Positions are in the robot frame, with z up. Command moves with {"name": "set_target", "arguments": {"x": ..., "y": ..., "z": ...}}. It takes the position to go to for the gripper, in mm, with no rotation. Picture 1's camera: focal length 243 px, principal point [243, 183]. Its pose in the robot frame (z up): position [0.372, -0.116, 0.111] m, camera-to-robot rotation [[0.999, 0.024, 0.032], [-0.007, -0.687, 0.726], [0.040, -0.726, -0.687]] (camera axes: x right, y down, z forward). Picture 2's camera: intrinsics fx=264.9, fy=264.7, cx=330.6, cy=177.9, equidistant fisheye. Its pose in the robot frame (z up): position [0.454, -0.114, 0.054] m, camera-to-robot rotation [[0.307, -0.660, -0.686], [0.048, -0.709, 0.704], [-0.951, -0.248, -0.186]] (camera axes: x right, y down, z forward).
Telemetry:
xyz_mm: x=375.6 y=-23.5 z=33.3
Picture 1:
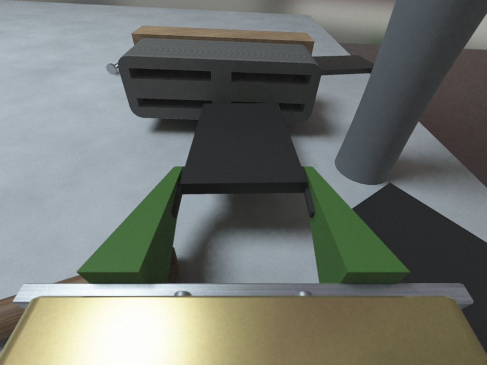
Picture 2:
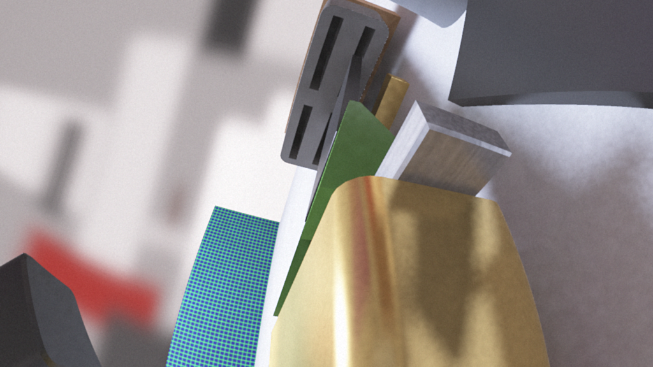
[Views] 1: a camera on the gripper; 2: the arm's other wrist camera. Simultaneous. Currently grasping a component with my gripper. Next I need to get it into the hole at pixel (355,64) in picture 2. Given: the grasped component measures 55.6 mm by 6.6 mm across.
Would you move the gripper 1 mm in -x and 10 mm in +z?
{"name": "set_target", "arguments": {"x": 374.6, "y": -23.5, "z": 43.3}}
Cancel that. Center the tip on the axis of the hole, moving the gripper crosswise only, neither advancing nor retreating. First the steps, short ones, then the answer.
Now at x=375.6 y=-23.5 z=33.3
Move by x=20.5 y=0.0 z=-0.2
x: 375.6 + 20.5 = 396.1
y: -23.5 + 0.0 = -23.5
z: 33.3 - 0.2 = 33.1
So: {"name": "set_target", "arguments": {"x": 396.1, "y": -23.5, "z": 33.1}}
